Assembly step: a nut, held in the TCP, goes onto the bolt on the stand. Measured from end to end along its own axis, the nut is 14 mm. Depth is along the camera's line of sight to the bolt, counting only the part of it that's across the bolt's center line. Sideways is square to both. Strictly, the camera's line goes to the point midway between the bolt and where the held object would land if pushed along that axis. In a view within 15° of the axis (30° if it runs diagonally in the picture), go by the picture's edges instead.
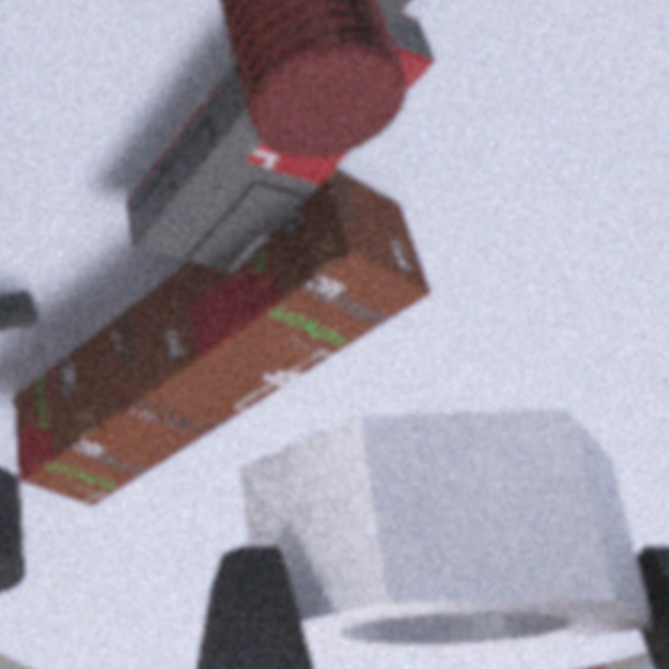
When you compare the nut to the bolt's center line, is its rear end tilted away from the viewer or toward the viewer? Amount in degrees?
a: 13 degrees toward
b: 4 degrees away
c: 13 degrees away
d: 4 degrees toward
c
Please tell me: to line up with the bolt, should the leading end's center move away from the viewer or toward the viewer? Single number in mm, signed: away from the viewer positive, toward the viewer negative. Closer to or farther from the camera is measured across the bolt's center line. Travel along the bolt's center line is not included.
-4.0
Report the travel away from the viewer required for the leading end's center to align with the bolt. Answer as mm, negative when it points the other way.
-4.0
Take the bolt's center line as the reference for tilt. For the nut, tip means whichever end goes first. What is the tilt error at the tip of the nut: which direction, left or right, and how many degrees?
Right, 7°
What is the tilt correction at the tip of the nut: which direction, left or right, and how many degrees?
Left, 7°
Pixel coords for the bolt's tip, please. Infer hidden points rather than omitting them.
[329, 107]
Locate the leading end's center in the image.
[421, 459]
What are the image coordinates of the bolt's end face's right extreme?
[403, 84]
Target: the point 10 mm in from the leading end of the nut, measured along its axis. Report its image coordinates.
[443, 582]
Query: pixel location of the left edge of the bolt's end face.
[258, 130]
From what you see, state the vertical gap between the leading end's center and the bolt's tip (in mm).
38.3 mm
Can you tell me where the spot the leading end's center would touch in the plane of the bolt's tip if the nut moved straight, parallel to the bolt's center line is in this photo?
[322, 137]
